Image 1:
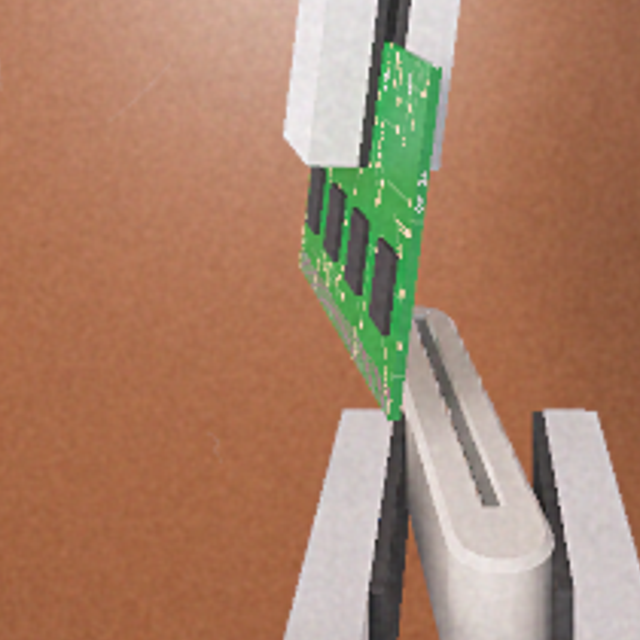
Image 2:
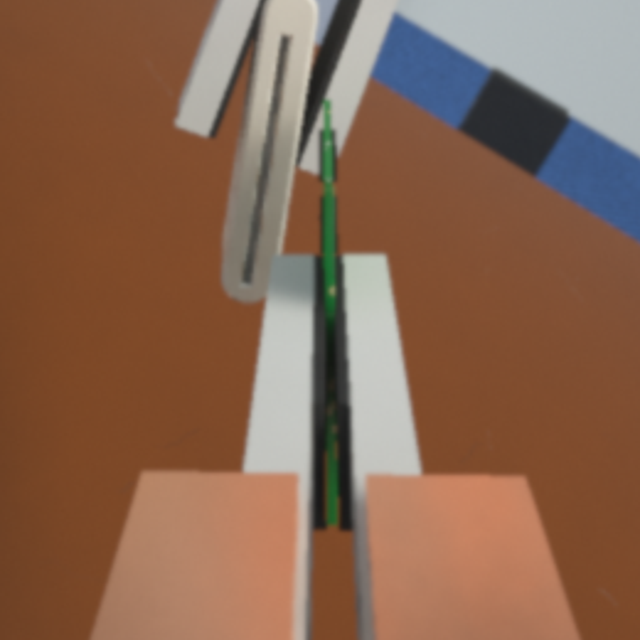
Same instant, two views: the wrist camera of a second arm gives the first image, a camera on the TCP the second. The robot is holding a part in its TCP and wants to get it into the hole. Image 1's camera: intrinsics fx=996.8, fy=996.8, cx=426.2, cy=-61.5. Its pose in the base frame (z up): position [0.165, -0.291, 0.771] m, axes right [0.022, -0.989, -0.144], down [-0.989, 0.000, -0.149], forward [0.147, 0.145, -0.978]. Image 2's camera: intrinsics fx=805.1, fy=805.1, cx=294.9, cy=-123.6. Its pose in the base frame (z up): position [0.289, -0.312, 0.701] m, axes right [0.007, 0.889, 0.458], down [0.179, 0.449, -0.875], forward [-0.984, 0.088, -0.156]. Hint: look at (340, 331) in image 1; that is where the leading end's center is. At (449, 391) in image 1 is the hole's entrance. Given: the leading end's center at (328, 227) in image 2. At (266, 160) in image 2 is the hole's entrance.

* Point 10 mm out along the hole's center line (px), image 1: (449, 326)
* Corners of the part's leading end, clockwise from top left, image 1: (299, 268), (308, 268), (397, 418), (386, 419)
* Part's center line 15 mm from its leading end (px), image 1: (352, 238)
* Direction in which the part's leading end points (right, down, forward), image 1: [-0.12, 0.99, 0.01]
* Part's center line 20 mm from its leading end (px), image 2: (329, 270)
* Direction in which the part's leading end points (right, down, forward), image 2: [0.04, 0.00, 1.00]
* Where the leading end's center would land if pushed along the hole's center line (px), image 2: (325, 215)
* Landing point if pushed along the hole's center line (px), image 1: (341, 367)
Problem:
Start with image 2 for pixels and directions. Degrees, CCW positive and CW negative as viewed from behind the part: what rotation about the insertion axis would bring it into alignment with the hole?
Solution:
-10°
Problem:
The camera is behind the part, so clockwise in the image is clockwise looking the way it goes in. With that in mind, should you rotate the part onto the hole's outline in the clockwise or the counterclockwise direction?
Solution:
Rotate it in the clockwise direction.
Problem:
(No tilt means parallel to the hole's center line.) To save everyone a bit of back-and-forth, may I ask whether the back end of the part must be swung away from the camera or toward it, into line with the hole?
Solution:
Away
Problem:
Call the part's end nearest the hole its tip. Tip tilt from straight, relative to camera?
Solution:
3° away from the camera.
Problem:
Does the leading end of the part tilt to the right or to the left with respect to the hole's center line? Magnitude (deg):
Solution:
Right, 7°
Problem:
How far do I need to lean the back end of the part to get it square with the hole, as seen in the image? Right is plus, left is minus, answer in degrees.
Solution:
7°
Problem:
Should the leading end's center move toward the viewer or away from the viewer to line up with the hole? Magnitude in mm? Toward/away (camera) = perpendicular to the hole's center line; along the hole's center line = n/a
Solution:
Toward, 15.8 mm
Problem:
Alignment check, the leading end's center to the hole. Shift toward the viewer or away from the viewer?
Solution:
Toward
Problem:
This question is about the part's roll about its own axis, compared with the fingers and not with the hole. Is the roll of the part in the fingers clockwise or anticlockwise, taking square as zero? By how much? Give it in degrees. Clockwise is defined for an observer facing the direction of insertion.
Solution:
0°
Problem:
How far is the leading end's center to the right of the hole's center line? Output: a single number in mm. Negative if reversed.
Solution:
10.4
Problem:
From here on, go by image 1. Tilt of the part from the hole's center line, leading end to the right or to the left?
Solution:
Left
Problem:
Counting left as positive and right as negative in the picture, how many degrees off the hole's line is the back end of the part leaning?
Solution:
-7°
